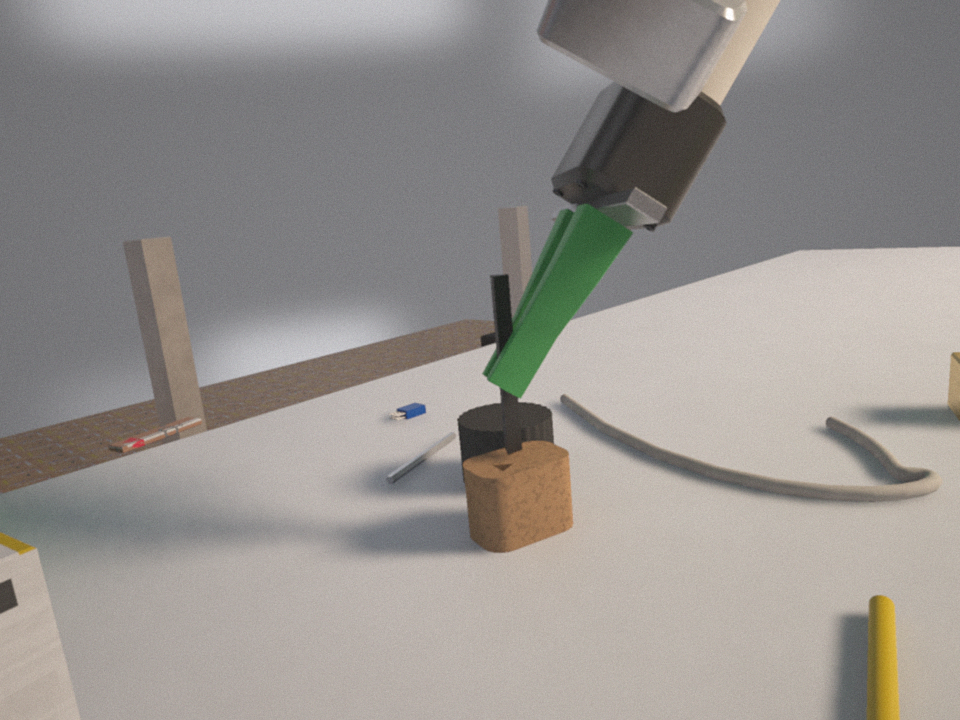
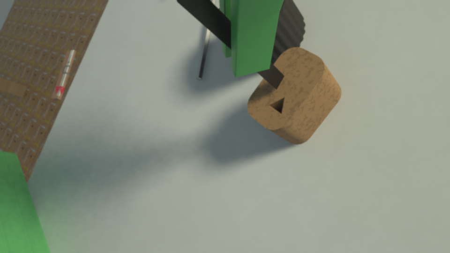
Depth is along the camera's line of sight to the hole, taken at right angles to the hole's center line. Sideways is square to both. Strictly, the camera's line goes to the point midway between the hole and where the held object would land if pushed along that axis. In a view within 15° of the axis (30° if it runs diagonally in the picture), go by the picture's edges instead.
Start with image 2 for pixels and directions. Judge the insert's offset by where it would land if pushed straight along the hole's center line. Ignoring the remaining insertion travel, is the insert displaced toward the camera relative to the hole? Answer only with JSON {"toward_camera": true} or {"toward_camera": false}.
{"toward_camera": false}
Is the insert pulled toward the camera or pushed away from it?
pushed
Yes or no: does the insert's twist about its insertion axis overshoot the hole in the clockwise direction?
Yes
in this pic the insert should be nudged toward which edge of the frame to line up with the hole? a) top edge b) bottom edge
b
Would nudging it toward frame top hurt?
Yes
